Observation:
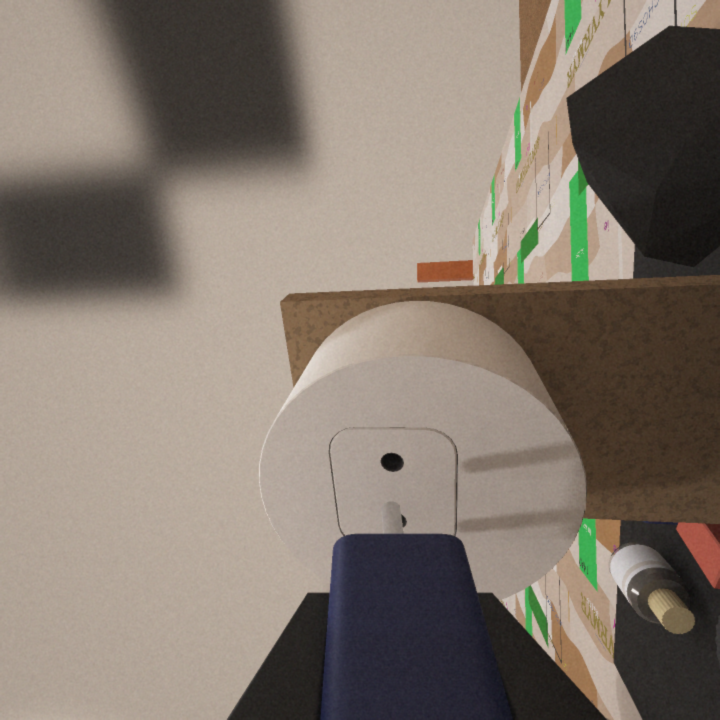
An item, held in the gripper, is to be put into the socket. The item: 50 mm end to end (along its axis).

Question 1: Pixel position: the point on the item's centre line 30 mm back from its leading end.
[400, 672]
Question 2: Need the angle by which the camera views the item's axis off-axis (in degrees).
47 degrees
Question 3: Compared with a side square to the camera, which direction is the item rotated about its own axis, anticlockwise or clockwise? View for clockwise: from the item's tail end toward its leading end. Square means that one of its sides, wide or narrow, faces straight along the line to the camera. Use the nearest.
clockwise
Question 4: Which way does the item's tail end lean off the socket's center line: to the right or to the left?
right
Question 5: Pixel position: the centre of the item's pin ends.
[389, 537]
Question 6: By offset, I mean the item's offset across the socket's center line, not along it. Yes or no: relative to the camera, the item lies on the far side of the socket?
Yes
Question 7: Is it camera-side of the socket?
No.
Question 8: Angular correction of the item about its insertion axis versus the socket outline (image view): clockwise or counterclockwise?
counterclockwise
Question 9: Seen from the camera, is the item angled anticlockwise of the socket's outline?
No
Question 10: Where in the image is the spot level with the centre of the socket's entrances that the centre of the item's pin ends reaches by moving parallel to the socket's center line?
[392, 507]
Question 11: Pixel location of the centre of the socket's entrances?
[394, 492]
